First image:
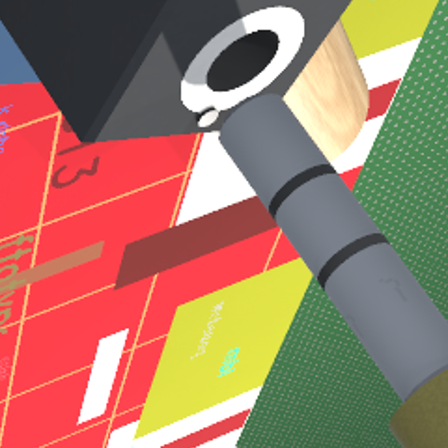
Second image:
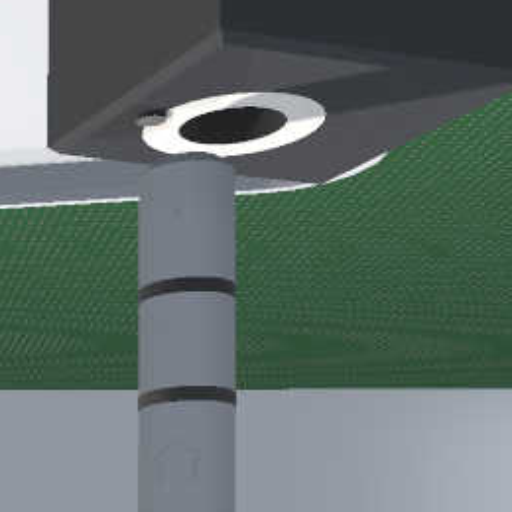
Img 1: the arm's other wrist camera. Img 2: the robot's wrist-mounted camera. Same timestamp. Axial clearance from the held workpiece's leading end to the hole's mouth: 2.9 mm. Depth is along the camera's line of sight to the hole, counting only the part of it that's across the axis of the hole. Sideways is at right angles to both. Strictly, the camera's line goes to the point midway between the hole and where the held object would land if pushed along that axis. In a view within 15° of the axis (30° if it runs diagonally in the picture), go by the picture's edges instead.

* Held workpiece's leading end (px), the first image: (245, 112)
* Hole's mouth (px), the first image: (242, 61)
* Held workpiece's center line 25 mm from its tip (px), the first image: (410, 341)
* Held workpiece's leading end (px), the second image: (186, 163)
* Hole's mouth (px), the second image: (232, 125)
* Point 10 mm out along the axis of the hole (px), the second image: (232, 265)
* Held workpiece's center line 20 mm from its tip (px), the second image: (186, 445)
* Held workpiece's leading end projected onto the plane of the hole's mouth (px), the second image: (186, 123)
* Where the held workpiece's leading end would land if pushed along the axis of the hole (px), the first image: (228, 88)
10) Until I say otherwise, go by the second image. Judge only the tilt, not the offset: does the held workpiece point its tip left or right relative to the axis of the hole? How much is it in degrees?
0 degrees
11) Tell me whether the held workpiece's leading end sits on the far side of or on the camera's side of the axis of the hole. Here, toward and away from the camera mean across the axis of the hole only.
Camera's side
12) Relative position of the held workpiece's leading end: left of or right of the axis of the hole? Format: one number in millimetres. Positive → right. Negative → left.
-3.0
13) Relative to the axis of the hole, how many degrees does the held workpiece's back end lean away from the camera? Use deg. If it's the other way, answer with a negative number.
0
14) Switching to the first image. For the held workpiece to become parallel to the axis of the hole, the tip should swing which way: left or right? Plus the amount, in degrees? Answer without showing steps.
0 degrees
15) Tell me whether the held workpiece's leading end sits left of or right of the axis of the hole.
Left
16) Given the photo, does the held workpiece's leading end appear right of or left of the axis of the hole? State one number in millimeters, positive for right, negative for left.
-2.3
